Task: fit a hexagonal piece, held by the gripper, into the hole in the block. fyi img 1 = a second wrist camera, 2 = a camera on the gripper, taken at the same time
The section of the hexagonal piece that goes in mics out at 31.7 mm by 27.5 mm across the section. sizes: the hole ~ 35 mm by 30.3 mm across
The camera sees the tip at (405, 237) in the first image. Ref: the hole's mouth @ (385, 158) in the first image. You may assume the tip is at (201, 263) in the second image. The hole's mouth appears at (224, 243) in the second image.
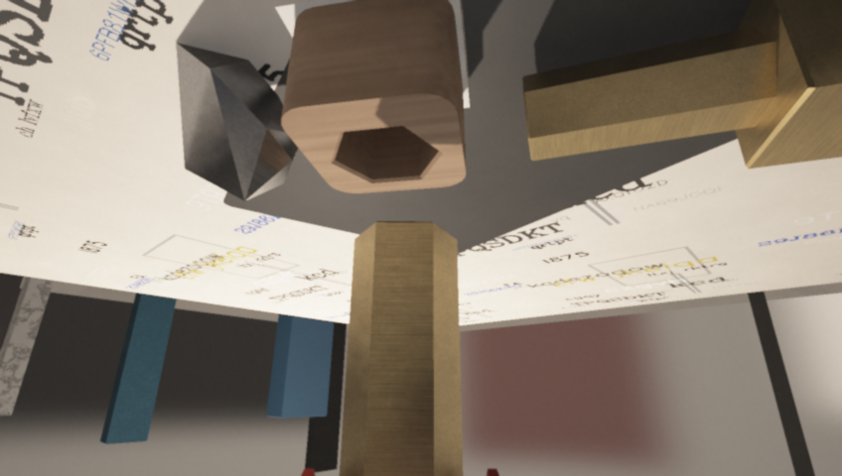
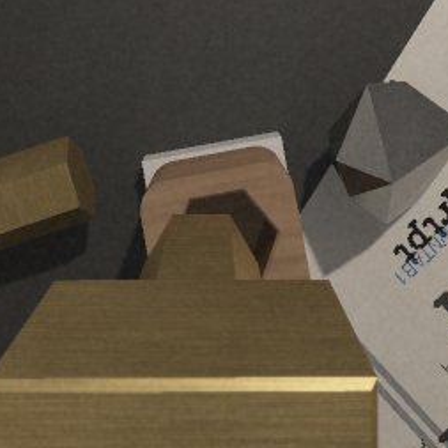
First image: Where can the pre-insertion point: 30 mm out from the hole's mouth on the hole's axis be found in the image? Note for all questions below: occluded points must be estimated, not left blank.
(382, 245)

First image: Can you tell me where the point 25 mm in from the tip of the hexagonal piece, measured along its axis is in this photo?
(404, 318)

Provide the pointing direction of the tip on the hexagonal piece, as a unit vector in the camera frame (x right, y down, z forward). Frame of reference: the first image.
[0.01, -0.94, 0.33]

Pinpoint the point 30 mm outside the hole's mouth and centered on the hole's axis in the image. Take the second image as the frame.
(226, 277)

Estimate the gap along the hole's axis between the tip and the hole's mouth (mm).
26

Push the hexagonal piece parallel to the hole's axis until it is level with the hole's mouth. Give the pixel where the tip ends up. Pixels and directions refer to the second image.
(202, 235)

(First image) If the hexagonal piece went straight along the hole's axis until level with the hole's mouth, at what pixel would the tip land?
(407, 162)

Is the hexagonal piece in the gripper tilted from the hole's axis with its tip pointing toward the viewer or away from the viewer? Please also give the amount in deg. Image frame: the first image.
0°

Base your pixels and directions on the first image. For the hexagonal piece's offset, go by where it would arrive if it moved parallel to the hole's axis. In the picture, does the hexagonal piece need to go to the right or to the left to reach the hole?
It needs to go to the left.

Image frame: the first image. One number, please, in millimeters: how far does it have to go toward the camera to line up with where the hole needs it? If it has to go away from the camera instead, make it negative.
+2 mm

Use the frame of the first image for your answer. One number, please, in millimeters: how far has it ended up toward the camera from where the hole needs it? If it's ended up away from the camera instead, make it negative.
-2 mm

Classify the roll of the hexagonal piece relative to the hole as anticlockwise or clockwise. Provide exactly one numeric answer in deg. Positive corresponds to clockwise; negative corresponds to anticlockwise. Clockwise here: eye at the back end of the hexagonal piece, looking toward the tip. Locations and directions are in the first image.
10

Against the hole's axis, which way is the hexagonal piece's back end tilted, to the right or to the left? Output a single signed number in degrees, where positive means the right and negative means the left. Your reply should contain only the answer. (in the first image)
0

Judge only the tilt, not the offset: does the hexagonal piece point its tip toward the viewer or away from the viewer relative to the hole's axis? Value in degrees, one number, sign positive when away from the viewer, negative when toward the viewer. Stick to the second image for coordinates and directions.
0
